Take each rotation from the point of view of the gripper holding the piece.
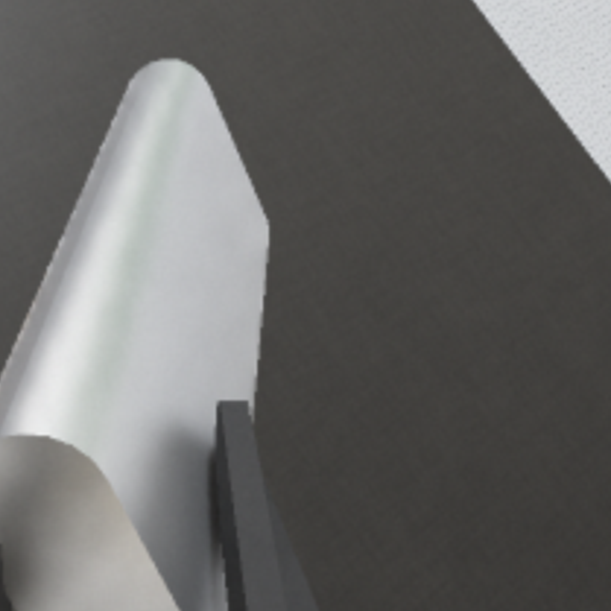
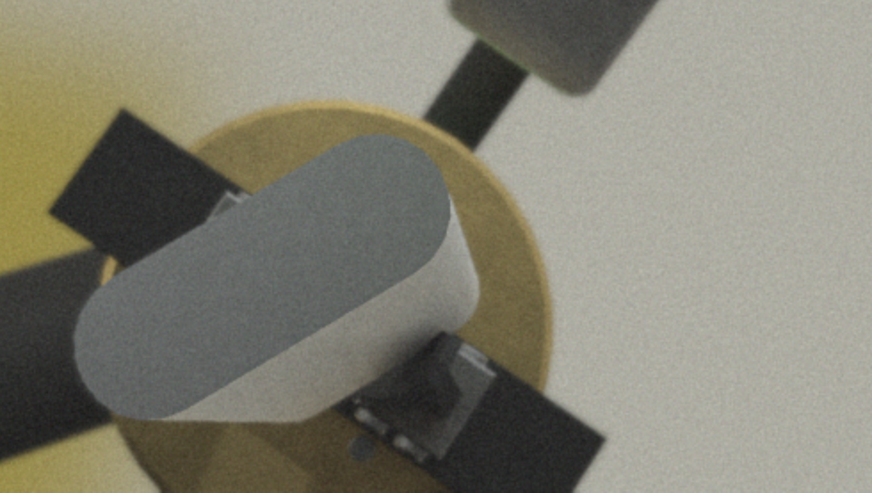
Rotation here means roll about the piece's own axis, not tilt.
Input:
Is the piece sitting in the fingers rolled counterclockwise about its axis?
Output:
Yes
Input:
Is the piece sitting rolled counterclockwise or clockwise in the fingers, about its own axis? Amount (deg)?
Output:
Counterclockwise, 25 deg
